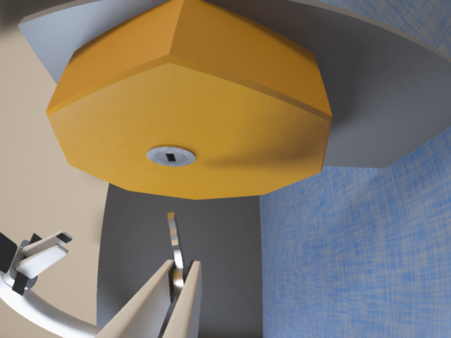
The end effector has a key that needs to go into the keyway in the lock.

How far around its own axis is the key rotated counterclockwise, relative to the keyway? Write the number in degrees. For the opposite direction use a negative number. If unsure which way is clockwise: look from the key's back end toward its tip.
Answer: 4
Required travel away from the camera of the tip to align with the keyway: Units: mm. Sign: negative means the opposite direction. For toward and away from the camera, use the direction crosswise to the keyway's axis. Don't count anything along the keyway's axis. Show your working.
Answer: Tip at [171, 212], keyway at [171, 157]
Gap along the axis ≈ 20.1 mm
Pushed straight in, it lands at [174, 170]
Its miss has a component of 12.1 px farther from the camera
Scale that way ≈ 0.82 px/mm
Offset = 12.1 / 0.82 = 14.8 mm
Final answer: -14.8
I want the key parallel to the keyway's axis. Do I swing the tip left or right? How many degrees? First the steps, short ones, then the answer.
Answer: Tip at [171, 212]
30 mm back along its center line: [183, 279]
If it were straight, that would be at [169, 280]
The difference has a component of 14.8 px right
At about 2.34 px/mm, that's 14.8 / 2.34 = 6.3 mm
Its back end leans asin(6.3 / 30) = 12° that way, so its tip points left
Final answer: 12 degrees right
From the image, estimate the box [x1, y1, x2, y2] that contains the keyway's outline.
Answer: [165, 153, 176, 161]
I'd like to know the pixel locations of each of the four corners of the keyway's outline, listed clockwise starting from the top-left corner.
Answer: [165, 153], [173, 153], [176, 161], [168, 161]
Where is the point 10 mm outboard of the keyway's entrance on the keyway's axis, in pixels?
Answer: [168, 181]
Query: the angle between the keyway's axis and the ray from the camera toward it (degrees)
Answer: 67
